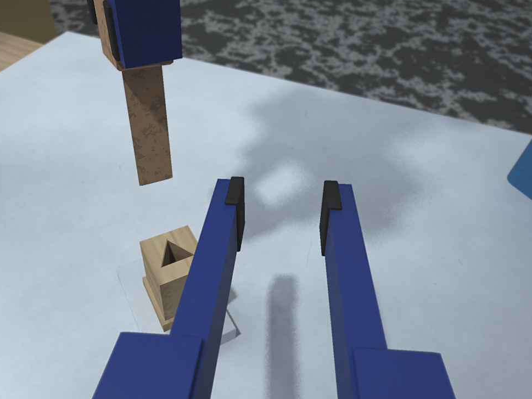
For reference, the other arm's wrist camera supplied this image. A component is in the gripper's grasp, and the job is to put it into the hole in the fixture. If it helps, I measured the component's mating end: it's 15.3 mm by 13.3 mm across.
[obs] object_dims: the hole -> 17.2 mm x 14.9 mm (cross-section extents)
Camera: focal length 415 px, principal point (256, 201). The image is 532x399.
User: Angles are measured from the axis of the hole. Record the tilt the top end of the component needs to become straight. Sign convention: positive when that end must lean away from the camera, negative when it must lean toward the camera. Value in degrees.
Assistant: -9°
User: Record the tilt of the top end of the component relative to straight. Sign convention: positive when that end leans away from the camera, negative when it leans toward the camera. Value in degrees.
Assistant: 9°
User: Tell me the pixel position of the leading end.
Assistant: (153, 178)
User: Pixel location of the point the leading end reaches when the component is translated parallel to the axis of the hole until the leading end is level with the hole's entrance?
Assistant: (161, 235)
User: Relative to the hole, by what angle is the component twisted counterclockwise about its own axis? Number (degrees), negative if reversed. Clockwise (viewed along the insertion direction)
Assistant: 0
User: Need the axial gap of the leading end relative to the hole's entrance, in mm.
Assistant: 40.0
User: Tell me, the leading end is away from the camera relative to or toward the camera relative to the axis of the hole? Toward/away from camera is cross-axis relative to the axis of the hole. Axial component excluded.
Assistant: away
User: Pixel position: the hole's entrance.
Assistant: (174, 253)
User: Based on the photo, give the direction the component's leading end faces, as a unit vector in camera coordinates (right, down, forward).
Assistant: [-0.04, 0.81, 0.59]
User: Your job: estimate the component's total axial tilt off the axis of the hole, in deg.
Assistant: 9
